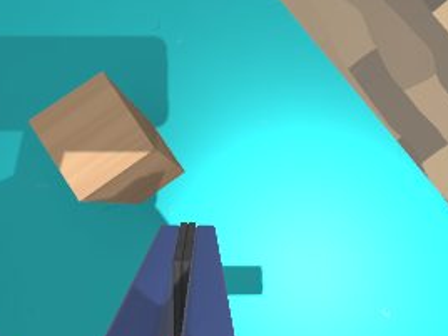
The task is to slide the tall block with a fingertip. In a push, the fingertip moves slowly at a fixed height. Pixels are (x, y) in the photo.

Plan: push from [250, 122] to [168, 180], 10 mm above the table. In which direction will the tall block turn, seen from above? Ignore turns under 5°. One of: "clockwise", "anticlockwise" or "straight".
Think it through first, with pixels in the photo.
In the photo, it goes mostly left.
The center of mass is at [125, 152]. Projected to the push's height, it's at [143, 161].
The push's line passes below the center of mass.
Pushing left, below the center of mass, turns it clockwise.
Answer: clockwise
